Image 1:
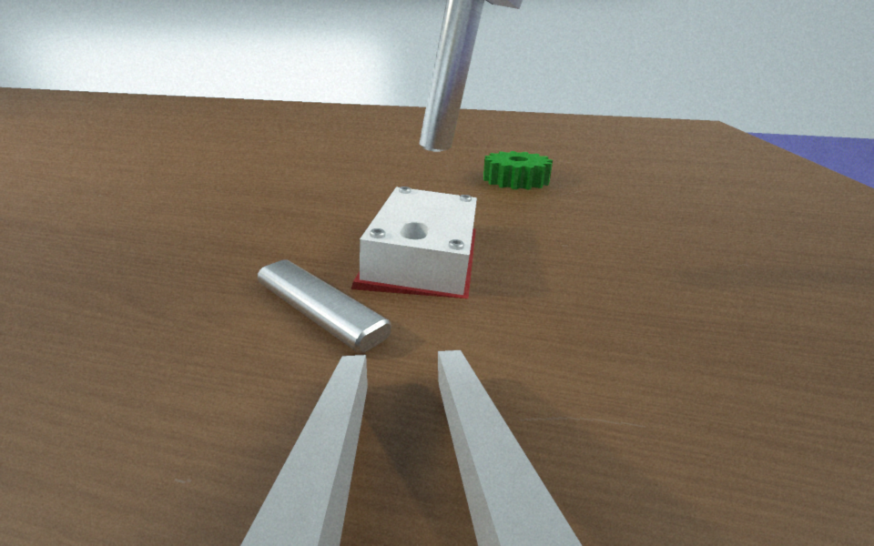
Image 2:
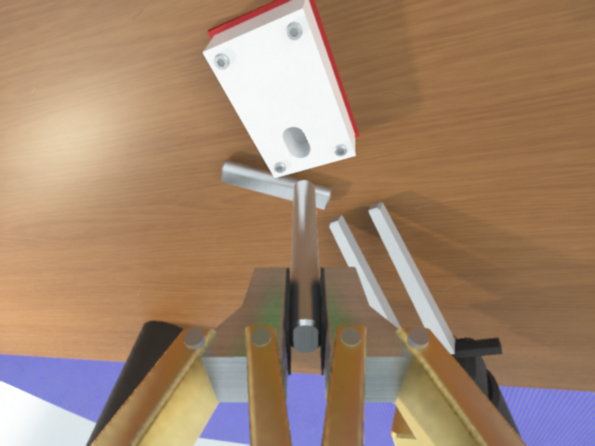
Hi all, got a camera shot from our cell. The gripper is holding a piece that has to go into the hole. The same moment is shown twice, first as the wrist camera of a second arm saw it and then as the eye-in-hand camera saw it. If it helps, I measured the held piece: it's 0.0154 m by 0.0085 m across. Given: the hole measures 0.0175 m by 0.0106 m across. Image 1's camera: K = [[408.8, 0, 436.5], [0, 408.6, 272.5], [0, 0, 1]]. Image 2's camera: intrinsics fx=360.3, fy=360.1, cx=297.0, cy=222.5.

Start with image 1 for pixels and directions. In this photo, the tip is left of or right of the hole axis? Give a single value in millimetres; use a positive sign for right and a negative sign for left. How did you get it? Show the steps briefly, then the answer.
Tip at [435, 148], hole at [414, 230]
Gap along the axis ≈ 34.4 mm
Pushed straight in, it lands at [427, 234]
Its miss has a component of 12.6 px right
Scale that way ≈ 2.46 px/mm
Offset = 12.6 / 2.46 = 5.1 mm
Final answer: +5.1
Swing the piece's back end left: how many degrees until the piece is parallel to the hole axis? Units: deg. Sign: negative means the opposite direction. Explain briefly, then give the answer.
Tip at [435, 148]
30 mm back along its center line: [454, 56]
If it were straight, that would be at [443, 54]
The difference has a component of 10.9 px right
At about 3.06 px/mm, that's 10.9 / 3.06 = 3.6 mm
Its back end leans asin(3.6 / 30) = 7° that way, so its tip points left
Final answer: +7
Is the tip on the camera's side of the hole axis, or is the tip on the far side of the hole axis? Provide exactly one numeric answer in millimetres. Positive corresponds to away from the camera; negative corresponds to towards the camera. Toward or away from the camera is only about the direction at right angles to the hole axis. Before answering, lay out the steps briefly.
Image 1: tip at [435, 148], hole at [414, 230]
Image 2: tip at [304, 194], hole at [296, 143]
Let g be the gap along the axis, d the offset away from image 1's camera, and s the offset to the right in image 1
s ≈ 5.1 mm
In image 1 it looks 29.9 mm out along the axis: 0.91 g + 0.41 d - 0.01 s = 29.9
In image 2 it looks 19.2 mm out along the axis: 0.57 g - 0.65 d - 0.51 s = 19.2
Solving: g = 34.4 mm, d = -3.4 mm
Final answer: -3.4
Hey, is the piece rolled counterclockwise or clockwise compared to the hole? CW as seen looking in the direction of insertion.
clockwise
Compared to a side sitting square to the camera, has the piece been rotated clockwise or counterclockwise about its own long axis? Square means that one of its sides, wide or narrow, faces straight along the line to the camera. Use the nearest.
clockwise
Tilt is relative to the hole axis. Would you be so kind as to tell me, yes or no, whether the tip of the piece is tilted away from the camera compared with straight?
No
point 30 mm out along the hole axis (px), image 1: [420, 156]
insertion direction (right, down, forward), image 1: [-0.10, 0.86, 0.50]
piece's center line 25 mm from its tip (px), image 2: [304, 238]
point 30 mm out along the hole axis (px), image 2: [289, 185]
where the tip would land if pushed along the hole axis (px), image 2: [310, 145]
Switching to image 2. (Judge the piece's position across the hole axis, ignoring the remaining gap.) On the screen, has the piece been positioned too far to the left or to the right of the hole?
It has been positioned too far to the right.
